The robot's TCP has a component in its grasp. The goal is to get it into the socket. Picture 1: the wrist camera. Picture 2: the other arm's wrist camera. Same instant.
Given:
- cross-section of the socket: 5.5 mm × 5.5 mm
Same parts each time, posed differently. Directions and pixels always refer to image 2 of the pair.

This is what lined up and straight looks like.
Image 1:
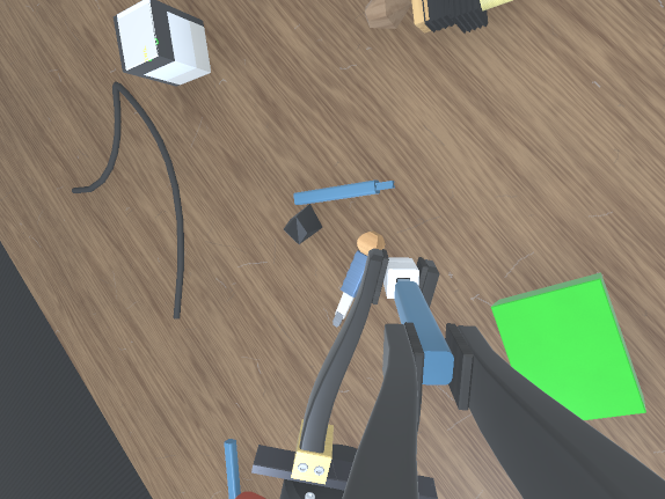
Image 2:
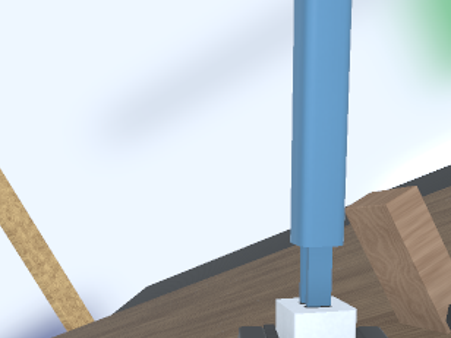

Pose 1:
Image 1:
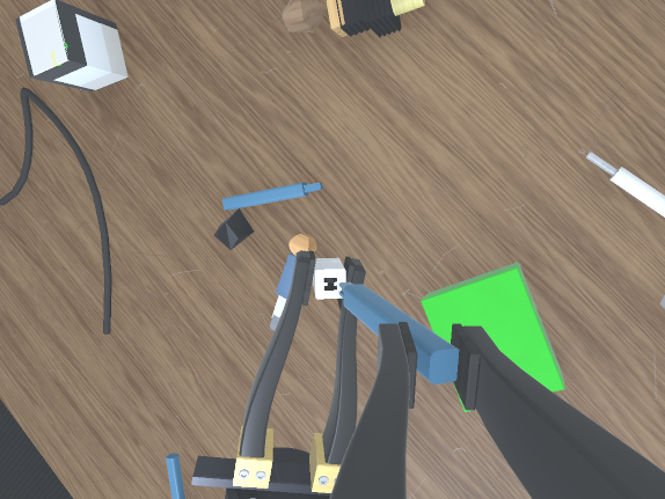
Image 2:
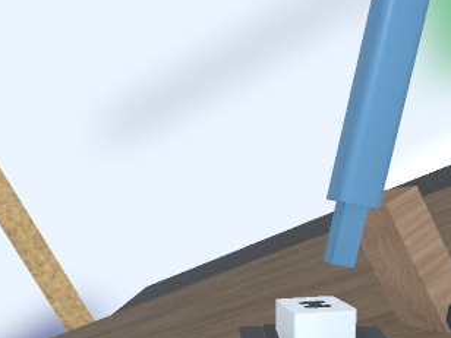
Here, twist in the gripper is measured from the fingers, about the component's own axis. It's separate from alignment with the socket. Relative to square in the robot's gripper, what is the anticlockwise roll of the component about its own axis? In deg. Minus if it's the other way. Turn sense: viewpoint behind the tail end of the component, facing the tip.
0
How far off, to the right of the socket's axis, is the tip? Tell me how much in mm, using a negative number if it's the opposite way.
+4
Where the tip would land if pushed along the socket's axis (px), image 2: x=336, y=302

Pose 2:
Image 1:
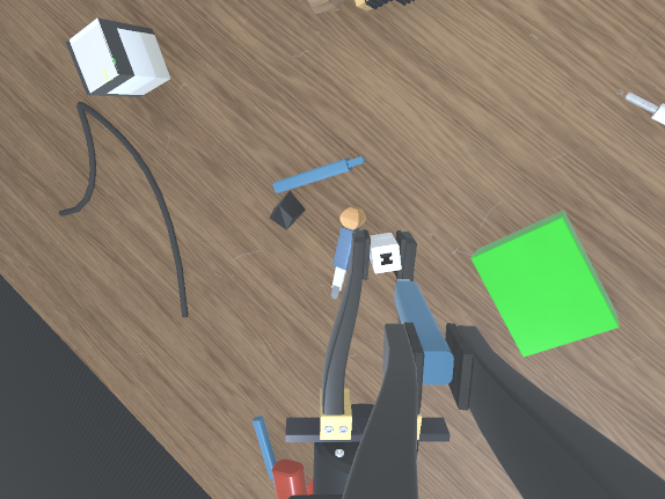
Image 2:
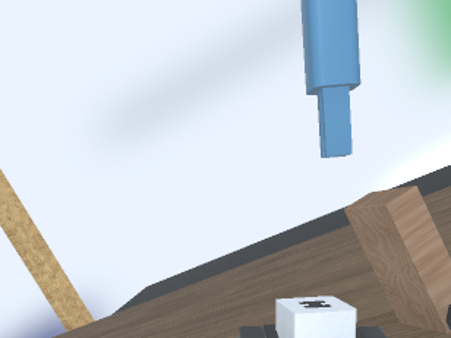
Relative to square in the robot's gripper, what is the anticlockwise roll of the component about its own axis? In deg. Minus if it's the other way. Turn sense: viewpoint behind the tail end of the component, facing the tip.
+1
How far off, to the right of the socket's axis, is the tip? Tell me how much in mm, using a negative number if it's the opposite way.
+3
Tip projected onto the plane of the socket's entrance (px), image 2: x=331, y=306

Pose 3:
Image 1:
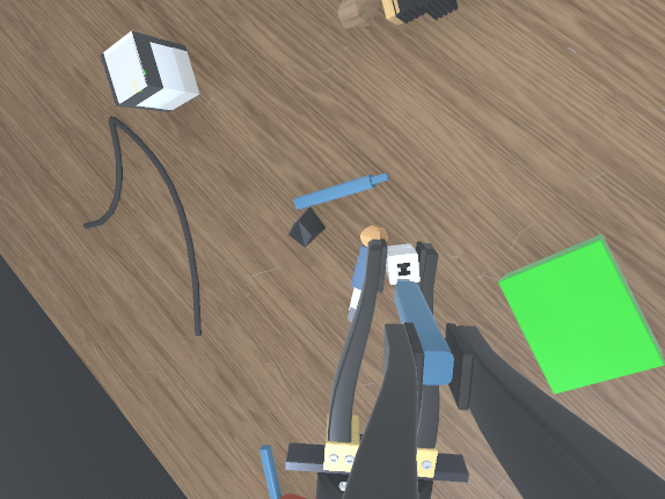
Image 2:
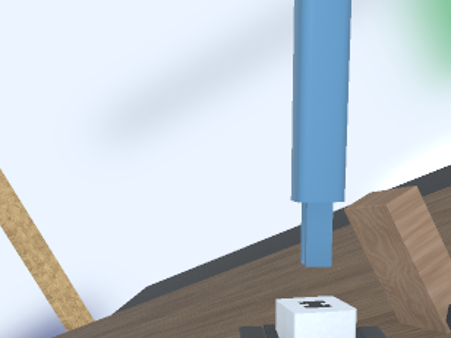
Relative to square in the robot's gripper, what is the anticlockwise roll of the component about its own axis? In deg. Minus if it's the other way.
0
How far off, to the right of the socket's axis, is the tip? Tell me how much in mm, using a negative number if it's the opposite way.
0
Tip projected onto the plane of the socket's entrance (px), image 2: x=314, y=309

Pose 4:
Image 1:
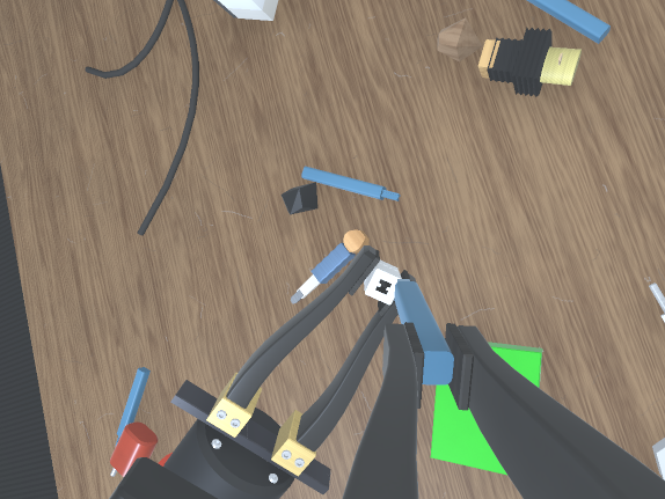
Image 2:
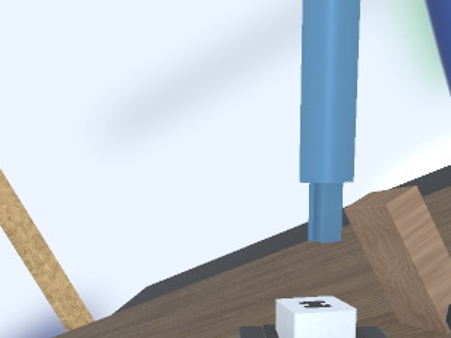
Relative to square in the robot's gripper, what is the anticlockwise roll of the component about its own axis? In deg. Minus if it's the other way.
0
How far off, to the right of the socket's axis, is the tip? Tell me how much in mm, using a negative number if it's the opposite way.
+2
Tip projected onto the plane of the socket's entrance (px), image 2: x=323, y=295
